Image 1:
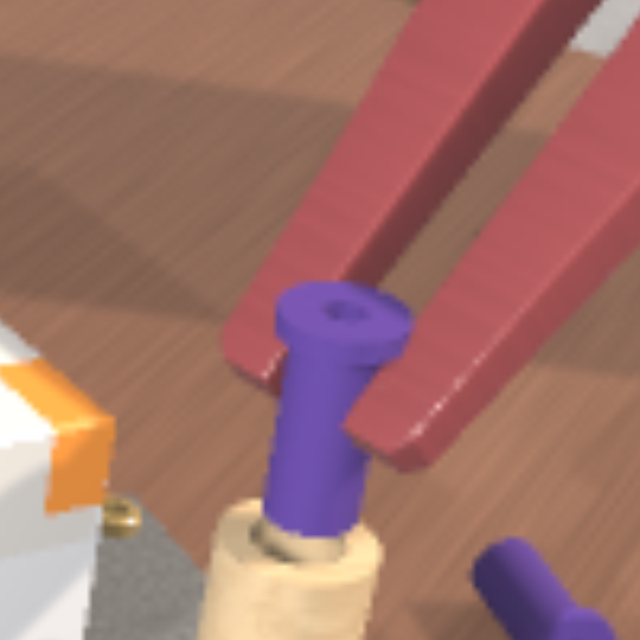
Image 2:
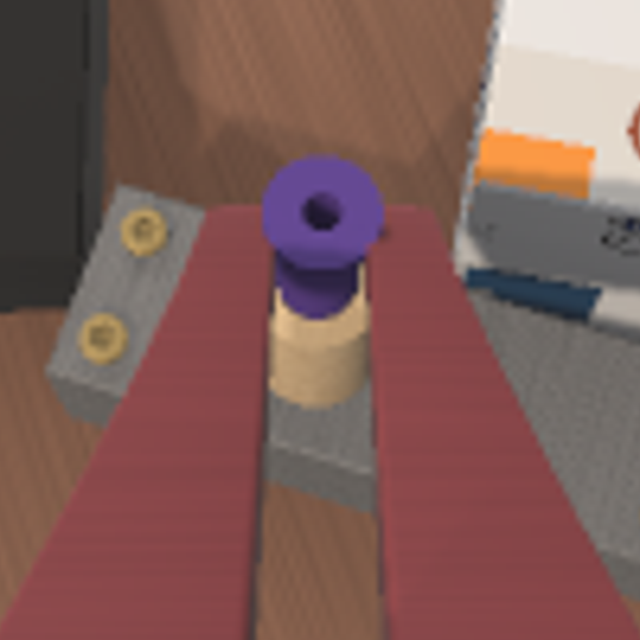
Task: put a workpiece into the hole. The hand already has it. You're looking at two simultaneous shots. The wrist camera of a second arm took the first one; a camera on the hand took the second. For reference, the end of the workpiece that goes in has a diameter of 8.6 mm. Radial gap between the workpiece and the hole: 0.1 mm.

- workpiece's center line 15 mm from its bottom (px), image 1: (336, 361)
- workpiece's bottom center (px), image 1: (310, 513)
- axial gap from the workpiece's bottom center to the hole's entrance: 2.6 mm
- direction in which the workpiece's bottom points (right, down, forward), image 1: [-0.07, 0.80, 0.59]
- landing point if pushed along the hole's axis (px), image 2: (317, 287)
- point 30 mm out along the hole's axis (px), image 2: (318, 178)
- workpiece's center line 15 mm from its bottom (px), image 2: (321, 229)
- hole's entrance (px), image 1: (299, 540)
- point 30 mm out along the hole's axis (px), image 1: (363, 228)
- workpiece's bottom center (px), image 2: (317, 279)
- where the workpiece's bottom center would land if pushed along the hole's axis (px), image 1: (304, 538)
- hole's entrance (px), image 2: (317, 280)
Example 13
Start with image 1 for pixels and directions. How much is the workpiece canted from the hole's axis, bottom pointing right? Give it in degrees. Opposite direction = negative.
2
